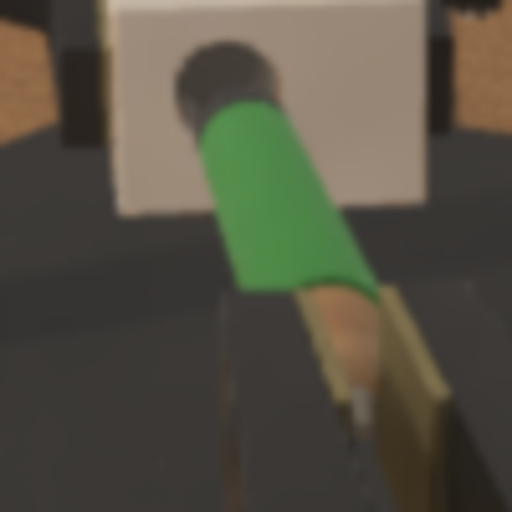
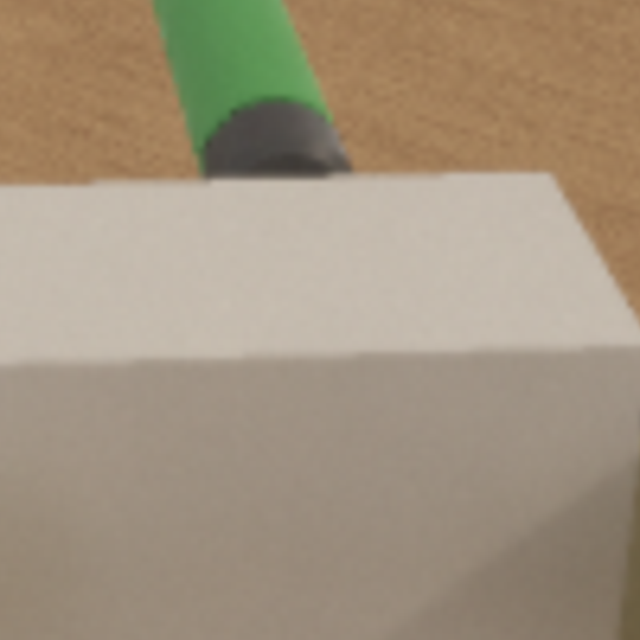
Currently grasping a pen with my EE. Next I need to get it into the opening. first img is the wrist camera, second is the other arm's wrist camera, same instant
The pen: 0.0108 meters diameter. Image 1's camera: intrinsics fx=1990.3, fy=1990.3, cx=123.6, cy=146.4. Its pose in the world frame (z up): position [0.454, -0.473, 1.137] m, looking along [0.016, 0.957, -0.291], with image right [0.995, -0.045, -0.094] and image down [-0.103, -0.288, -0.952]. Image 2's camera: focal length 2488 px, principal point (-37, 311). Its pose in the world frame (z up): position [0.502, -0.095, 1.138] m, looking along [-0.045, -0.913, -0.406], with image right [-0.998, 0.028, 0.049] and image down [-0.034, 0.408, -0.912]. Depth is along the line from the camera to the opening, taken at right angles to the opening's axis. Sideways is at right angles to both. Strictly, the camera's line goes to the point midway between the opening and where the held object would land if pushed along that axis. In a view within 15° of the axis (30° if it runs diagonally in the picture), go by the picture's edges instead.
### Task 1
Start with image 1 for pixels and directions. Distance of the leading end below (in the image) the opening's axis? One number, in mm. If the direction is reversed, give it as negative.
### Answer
0
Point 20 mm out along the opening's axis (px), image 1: (242, 132)
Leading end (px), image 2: (288, 210)
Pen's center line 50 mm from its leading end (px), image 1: (298, 267)
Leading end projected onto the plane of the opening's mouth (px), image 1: (226, 93)
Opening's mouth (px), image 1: (226, 92)
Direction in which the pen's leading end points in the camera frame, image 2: [0.03, 0.45, -0.89]
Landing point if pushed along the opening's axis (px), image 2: (329, 329)
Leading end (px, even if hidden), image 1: (241, 130)
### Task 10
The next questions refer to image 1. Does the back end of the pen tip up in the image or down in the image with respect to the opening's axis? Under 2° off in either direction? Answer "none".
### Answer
none
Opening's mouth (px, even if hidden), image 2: (329, 326)
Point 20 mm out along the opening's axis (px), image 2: (286, 201)
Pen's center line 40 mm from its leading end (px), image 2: (221, 20)
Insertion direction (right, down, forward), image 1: [-0.04, -0.25, 0.97]
